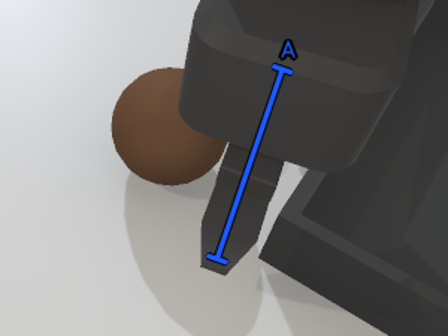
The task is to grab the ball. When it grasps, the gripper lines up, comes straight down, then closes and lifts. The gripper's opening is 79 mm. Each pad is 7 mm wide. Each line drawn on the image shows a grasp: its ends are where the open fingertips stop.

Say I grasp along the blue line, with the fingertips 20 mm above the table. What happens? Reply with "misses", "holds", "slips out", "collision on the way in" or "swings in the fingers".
misses
